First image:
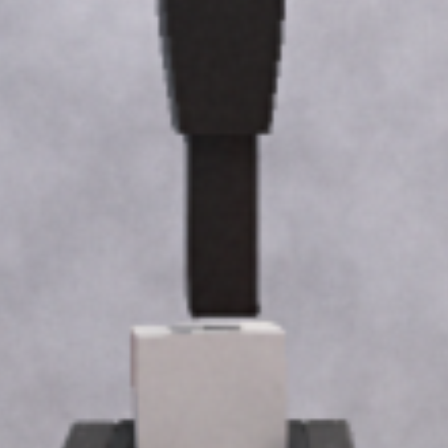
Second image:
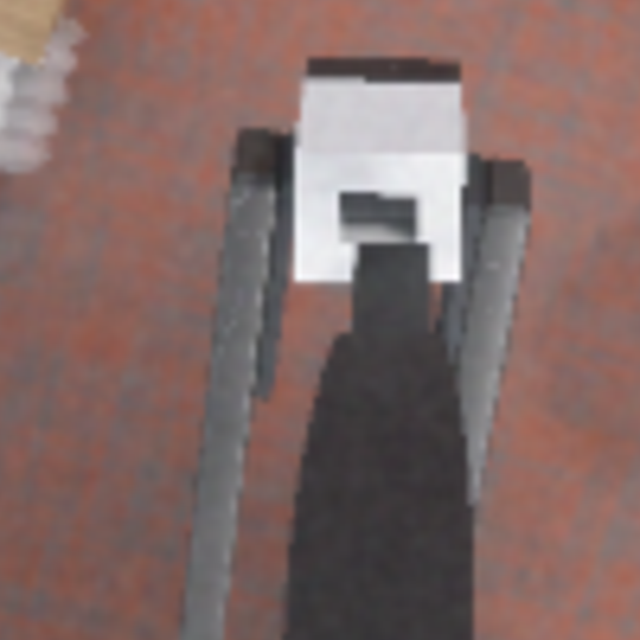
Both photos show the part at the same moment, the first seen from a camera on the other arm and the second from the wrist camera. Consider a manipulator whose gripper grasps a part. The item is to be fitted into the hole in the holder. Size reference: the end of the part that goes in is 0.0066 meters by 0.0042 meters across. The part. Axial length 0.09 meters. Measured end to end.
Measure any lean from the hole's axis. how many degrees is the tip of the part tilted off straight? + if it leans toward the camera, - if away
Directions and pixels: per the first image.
-6.0°

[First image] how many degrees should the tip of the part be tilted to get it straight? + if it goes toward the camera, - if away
+6.0°

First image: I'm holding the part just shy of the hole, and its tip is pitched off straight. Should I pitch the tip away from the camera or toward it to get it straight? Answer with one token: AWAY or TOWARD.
TOWARD

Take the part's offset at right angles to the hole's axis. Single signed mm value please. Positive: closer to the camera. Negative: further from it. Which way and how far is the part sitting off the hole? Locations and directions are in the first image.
3.3

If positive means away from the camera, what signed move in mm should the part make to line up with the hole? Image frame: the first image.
+3.3 mm

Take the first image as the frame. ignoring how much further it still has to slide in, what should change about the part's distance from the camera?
make it farther

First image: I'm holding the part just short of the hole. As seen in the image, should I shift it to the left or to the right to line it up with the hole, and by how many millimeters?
To the left, 1.7 mm
